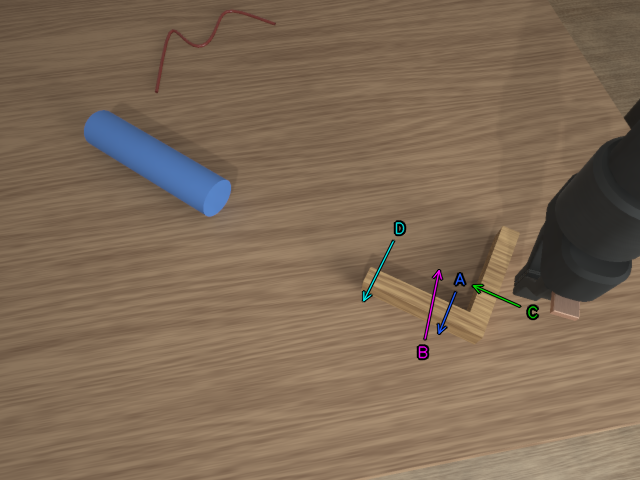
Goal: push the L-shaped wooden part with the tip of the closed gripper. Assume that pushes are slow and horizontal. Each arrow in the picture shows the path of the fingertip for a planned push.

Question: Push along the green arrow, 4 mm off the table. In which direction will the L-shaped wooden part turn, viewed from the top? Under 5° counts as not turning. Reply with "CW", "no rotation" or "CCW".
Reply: CCW
